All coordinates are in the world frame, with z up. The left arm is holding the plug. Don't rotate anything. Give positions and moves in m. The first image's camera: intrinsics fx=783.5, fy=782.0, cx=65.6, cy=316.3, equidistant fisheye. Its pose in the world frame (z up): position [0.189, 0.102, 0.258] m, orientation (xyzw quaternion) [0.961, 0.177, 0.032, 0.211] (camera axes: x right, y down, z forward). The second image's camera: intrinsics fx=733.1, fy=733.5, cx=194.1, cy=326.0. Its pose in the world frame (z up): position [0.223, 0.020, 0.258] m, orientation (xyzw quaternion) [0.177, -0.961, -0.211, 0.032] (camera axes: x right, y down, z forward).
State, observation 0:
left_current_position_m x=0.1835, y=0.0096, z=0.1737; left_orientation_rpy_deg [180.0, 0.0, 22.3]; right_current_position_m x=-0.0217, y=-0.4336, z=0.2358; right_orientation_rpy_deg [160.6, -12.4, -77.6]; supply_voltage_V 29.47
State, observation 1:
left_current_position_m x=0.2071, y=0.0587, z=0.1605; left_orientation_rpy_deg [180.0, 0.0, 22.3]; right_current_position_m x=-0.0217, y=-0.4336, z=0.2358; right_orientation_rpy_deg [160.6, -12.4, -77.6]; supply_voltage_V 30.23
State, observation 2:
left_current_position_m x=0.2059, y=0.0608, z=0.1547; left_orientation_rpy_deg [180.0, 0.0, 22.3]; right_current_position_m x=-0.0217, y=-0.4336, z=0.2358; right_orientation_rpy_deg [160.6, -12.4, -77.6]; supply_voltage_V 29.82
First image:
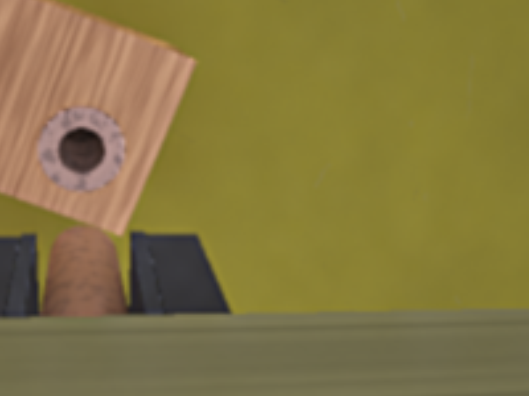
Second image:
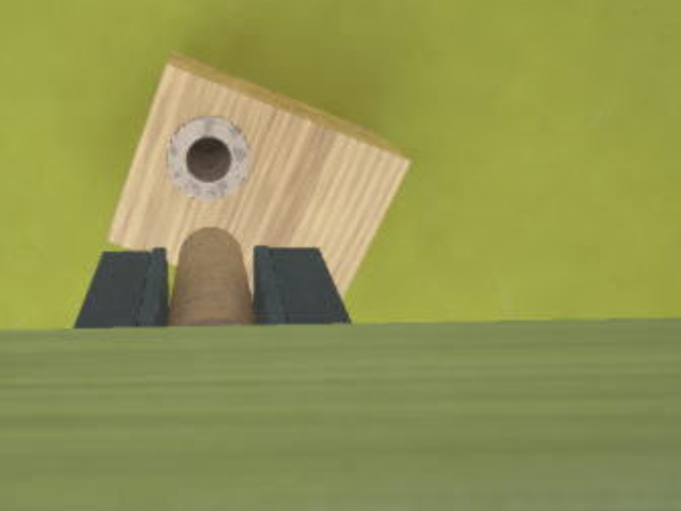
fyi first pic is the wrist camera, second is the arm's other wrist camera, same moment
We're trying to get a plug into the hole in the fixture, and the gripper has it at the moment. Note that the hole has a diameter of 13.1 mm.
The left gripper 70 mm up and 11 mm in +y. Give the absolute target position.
x=0.2059, y=0.0718, z=0.2247
